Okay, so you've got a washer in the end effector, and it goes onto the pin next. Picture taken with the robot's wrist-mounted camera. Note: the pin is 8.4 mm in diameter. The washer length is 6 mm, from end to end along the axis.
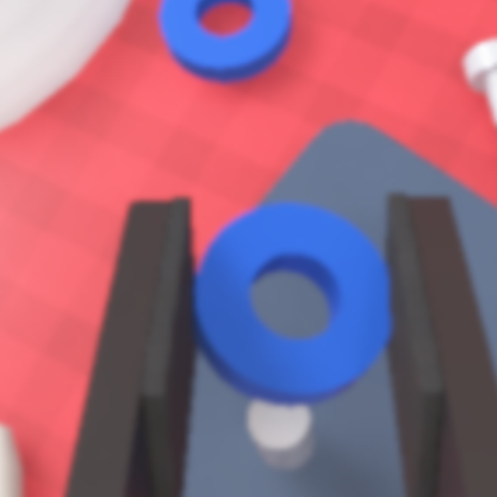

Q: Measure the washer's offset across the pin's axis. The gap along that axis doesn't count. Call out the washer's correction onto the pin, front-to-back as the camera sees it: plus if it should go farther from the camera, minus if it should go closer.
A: -10.5 mm

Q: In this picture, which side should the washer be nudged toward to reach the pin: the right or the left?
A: It should be nudged toward the left.

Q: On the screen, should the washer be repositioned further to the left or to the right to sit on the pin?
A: It should be repositioned further to the left.

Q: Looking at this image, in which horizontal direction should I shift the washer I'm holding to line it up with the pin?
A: To the left.

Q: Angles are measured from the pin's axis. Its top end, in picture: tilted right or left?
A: right

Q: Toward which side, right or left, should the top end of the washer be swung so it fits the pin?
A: left

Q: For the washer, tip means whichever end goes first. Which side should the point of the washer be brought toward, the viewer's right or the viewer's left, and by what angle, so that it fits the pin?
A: The viewer's right, 15°
